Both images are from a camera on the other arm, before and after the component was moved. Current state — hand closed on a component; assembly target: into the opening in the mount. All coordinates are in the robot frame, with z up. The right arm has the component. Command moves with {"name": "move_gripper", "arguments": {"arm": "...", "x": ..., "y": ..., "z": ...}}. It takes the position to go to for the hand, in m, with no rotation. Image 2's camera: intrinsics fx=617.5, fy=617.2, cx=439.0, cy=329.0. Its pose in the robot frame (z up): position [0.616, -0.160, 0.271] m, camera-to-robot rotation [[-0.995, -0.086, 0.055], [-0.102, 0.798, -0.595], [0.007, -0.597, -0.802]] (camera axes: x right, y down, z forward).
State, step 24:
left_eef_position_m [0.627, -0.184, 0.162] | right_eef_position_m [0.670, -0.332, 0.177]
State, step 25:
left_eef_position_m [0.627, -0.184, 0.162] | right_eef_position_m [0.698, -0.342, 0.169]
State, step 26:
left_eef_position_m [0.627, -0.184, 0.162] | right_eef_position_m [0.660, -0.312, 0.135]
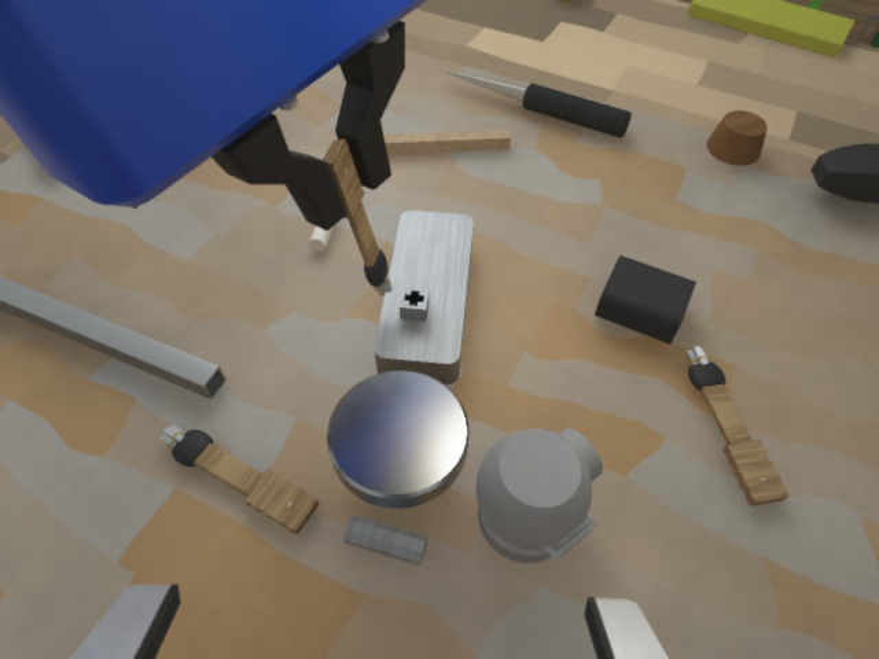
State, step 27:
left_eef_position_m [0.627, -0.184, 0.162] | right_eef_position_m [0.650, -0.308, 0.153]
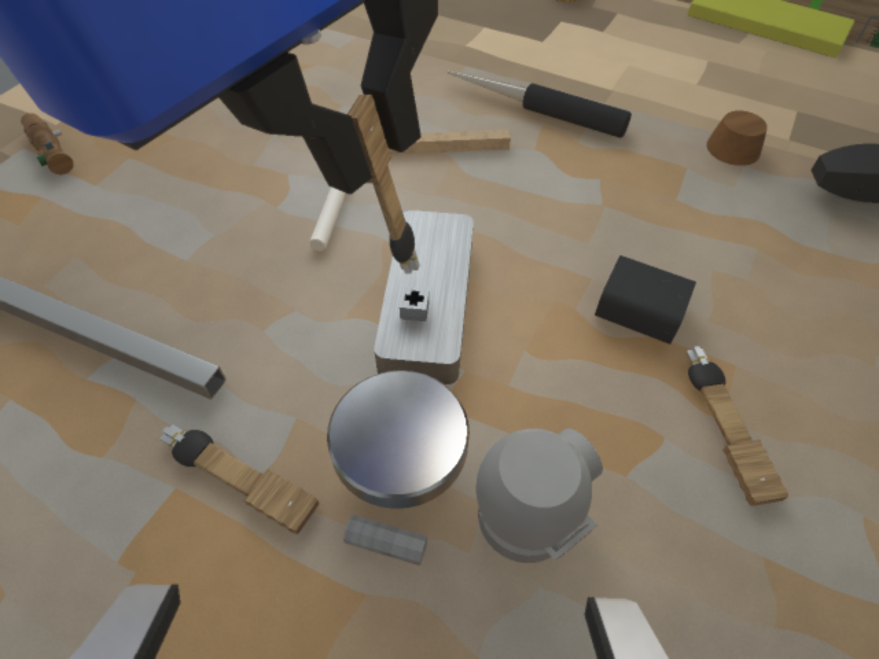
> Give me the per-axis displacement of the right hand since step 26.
[-0.010, 0.004, 0.018]
